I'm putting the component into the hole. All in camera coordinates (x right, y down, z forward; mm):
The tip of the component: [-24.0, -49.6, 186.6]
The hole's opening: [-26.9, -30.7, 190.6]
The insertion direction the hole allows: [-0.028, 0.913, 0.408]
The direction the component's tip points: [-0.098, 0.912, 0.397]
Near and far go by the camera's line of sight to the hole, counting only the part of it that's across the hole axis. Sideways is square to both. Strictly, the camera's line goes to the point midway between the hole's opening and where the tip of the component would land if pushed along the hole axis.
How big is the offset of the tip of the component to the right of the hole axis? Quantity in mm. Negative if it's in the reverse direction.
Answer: +2.9

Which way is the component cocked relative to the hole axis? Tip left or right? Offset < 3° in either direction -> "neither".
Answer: left

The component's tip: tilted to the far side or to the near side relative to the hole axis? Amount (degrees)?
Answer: 0.0°

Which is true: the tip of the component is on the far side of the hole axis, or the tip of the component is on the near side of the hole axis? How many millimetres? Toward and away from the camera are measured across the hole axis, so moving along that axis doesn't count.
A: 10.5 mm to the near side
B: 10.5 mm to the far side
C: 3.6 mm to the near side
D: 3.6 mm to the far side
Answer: D
